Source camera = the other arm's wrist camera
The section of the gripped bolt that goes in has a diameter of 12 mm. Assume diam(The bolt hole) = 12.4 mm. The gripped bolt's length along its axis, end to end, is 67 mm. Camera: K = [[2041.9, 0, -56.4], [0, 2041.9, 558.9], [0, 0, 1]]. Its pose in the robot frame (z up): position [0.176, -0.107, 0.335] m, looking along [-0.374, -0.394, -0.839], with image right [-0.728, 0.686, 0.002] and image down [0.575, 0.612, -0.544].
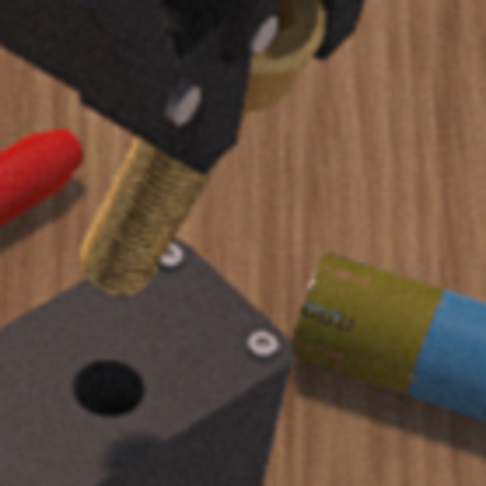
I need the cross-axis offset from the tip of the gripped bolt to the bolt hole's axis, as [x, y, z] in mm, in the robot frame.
[-1.0, 0.5, 0.0]
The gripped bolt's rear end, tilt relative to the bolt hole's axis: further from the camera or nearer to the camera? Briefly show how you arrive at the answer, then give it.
Leading end at [116, 262]
20 mm back along its center line: [151, 197]
If it were straight, that would be at [126, 171]
The difference has a component of 18.9 px nearer to the camera
At about 5.04 px/mm, that's 18.9 / 5.04 = 3.7 mm
Its rear end leans asin(3.7 / 20) = 11° that way, so its leading end points further from the camera
Answer: Nearer
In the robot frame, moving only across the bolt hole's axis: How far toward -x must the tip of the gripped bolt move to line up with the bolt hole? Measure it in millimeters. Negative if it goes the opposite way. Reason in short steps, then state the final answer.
Move to the right ≈ 1.0 mm, along [-0.63, 0.78, 0.00]
Move further from the camera ≈ 0.4 mm, along [-0.78, -0.63, 0.00]
x: 1.0 × -0.63 + 0.4 × -0.78 = -0.9 mm
Answer: 0.9
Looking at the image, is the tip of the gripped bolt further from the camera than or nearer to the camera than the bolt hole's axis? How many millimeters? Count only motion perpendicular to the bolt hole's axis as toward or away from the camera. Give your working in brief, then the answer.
Leading end at [116, 262], bolt hole at [108, 388]
Gap along the axis ≈ 32.0 mm
Pushed straight in, it lands at [102, 389]
Its miss has a component of 1.9 px nearer to the camera
Scale that way ≈ 4.71 px/mm
Offset = 1.9 / 4.71 = 0.4 mm
Answer: Nearer, 0.4 mm
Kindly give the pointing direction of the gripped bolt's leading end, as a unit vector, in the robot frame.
[-0.02, -0.28, -0.96]
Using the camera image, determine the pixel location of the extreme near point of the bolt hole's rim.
[105, 417]
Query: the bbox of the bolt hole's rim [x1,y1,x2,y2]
[72, 359, 145, 417]
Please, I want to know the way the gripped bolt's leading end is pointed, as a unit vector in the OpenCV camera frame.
[-0.18, 0.34, 0.92]
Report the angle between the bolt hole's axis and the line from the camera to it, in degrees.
38 degrees
